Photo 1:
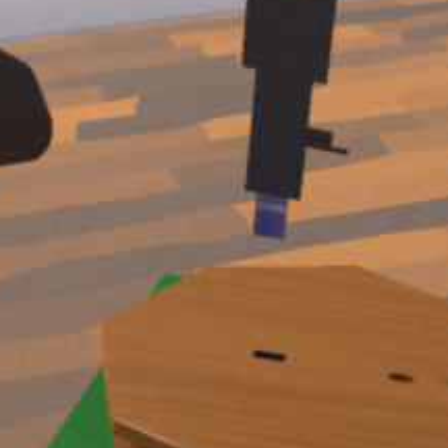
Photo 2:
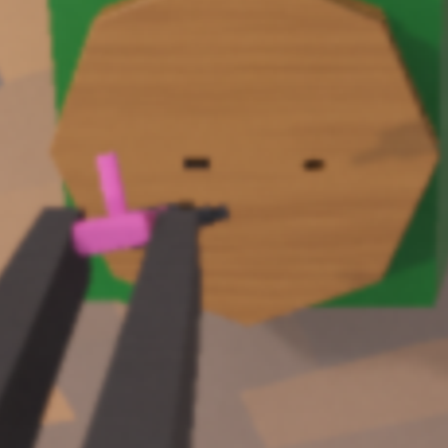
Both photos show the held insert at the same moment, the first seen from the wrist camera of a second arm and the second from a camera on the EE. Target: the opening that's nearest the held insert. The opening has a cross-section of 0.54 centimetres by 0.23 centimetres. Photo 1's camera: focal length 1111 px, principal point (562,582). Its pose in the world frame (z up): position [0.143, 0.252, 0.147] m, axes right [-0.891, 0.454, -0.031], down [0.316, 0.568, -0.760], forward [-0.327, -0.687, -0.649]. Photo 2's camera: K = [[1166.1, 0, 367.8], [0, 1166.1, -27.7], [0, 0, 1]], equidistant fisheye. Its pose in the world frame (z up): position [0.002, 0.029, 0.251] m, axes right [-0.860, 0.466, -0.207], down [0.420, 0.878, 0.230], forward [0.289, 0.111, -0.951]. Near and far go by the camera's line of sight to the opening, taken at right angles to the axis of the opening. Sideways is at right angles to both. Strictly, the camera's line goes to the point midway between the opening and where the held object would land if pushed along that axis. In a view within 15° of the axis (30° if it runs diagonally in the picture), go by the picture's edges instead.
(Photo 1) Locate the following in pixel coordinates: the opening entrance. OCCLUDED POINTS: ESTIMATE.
(269,355)
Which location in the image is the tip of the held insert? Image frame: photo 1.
(268,237)
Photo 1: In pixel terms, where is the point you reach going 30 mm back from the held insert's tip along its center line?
(288,37)
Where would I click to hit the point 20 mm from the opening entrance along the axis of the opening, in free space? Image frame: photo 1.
(270,249)
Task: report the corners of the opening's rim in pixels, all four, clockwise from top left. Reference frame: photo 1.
(255,350), (286,355), (283,361), (252,356)
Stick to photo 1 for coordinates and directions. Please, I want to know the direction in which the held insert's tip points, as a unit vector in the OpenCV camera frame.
[-0.17, 0.95, 0.28]
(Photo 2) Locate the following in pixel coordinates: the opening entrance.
(196,164)
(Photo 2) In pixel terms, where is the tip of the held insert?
(179,221)
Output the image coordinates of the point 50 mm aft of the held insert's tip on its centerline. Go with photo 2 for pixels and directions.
(122,231)
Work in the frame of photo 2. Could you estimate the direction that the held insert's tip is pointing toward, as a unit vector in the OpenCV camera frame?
[0.00, 0.18, 0.98]
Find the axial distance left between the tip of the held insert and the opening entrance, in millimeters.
22.9 mm
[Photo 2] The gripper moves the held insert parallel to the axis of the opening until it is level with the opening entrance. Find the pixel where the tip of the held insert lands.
(196,171)
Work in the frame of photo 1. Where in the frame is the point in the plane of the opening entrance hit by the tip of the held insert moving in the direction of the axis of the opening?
(267,360)
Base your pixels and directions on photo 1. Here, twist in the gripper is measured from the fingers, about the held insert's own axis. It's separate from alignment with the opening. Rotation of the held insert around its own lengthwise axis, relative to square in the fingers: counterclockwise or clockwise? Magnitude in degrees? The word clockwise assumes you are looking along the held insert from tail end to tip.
Unclear from this view: somewhere between 8° counterclockwise and 38° counterclockwise. A closer look or another angle would help.
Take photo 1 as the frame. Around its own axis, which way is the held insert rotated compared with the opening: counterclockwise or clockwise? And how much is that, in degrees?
Unclear from this view: probably between 8° clockwise and 22° counterclockwise. I'd look again from closer, or from another side.
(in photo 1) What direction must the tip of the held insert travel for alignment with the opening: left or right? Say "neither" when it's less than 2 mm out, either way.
neither
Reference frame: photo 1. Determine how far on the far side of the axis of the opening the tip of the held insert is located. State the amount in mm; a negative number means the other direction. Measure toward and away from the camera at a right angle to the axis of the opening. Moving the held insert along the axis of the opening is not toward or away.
-1.6
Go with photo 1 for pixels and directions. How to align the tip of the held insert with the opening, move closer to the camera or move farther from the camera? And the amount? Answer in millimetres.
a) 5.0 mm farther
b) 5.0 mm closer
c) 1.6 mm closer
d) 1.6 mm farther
d
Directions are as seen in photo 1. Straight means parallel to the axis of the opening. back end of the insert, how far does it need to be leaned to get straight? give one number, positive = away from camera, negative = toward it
-24°
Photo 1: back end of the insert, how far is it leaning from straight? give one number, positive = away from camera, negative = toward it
+24°
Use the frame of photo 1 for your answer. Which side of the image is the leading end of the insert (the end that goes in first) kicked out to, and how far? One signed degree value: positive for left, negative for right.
5°
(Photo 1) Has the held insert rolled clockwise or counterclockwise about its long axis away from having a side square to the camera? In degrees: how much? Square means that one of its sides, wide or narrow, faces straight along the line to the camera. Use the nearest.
Can't tell exactly from this view: probably between 19° clockwise and 11° counterclockwise. I'd look again from closer, or from another side.
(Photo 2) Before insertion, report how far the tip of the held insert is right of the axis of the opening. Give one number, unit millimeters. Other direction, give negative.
0.6
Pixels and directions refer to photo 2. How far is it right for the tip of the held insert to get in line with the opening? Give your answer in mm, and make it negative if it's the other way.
-0.6
